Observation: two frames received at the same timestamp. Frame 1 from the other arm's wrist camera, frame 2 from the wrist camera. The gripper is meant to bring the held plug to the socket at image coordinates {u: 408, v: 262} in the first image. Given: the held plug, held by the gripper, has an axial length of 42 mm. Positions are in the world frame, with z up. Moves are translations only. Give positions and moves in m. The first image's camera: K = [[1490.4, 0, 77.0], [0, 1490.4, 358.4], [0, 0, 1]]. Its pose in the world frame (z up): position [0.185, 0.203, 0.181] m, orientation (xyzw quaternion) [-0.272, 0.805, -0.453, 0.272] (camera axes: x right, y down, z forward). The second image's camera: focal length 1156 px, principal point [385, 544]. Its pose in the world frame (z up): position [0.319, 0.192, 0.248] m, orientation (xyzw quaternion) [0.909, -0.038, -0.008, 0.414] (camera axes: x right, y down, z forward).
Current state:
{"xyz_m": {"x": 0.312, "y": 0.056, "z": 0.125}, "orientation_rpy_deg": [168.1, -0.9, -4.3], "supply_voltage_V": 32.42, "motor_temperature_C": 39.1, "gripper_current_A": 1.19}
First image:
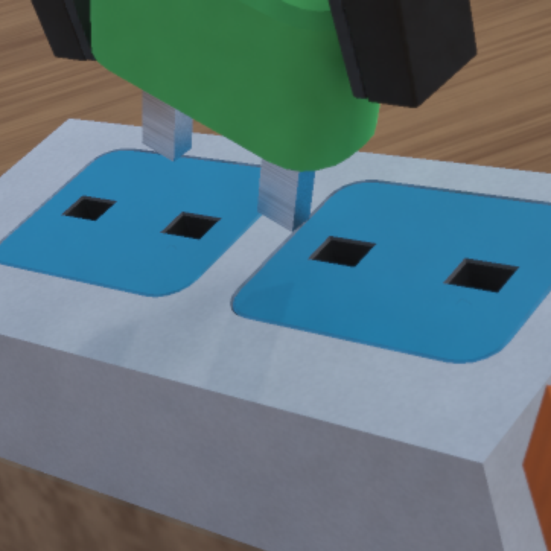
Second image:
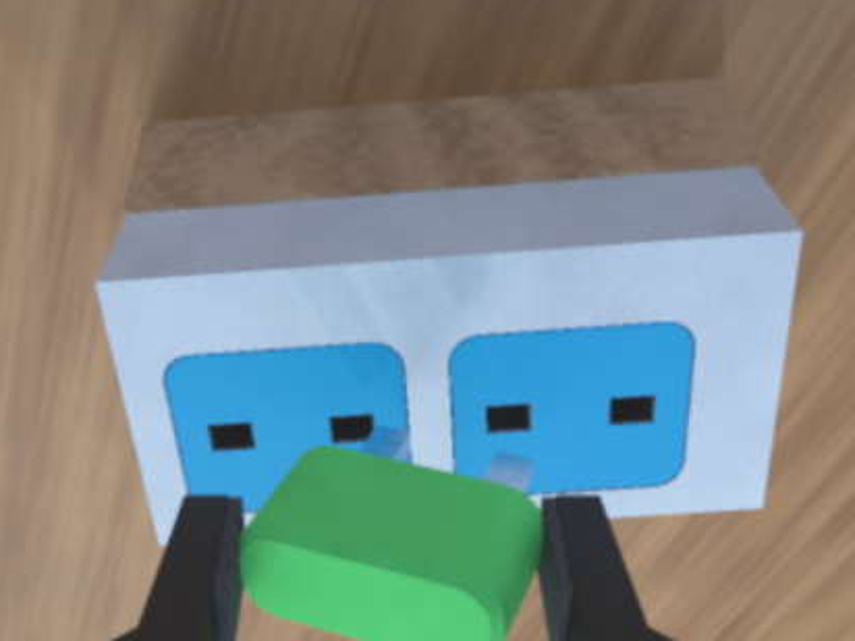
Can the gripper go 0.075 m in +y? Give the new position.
{"x": 0.312, "y": 0.131, "z": 0.125}

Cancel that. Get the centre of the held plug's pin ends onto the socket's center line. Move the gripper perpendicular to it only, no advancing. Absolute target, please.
{"x": 0.283, "y": 0.056, "z": 0.125}
